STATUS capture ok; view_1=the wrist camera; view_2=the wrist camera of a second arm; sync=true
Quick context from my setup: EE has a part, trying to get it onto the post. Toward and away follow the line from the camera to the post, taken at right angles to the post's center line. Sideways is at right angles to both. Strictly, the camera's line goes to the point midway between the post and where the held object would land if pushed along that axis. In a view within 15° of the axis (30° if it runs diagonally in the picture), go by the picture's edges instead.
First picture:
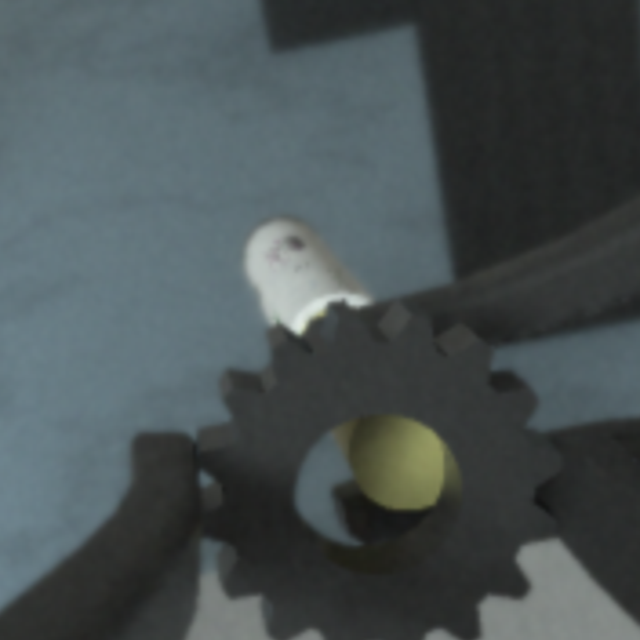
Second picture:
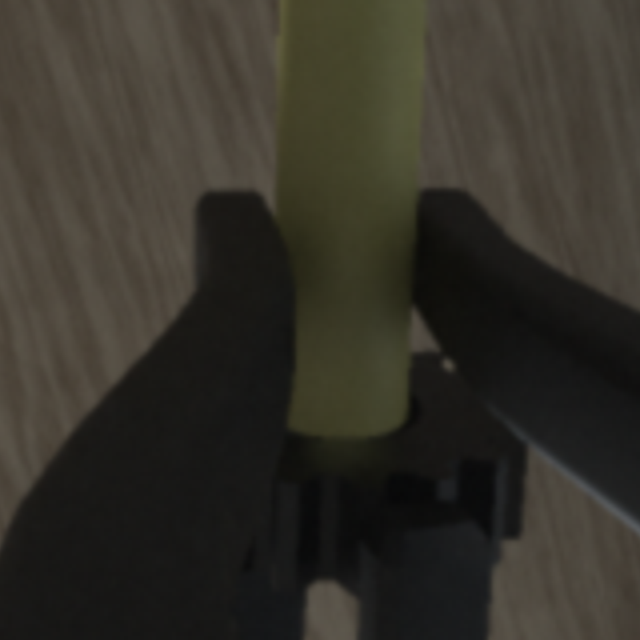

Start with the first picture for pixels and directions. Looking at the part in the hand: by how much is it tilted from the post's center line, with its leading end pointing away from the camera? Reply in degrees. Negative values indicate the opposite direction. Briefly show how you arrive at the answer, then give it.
Leading end at (365, 469)
10 mm back along its center line: (380, 497)
If it were straight, that would be at (380, 497)
The difference has a component of 0.0 px towards the camera
At about 11.08 px/mm, that's 0.0 / 11.08 = 0.0 mm
Its tail end leans asin(0.0 / 10) = 0° that way
So: 0
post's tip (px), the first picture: (408, 451)
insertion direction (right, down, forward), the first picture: [0.00, -0.20, 0.98]
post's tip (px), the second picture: (337, 410)
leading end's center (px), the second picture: (334, 405)
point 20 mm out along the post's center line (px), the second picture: (329, 627)
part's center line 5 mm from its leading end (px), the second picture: (332, 459)
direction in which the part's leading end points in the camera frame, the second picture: [0.00, -0.95, -0.30]
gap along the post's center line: 1.4 mm
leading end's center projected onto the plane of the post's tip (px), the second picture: (335, 389)
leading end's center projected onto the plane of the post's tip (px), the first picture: (364, 466)
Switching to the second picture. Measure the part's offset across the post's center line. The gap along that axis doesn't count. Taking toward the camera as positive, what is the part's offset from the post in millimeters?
-4.3 mm
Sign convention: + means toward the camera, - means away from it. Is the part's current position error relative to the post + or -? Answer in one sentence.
The error is -.
